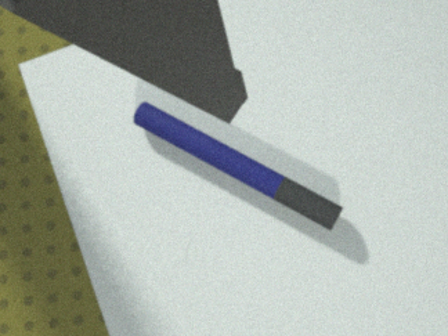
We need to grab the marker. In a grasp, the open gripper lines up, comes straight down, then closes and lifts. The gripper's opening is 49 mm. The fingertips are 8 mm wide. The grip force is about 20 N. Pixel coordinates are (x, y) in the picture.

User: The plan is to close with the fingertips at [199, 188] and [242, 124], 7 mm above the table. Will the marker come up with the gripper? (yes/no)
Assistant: yes
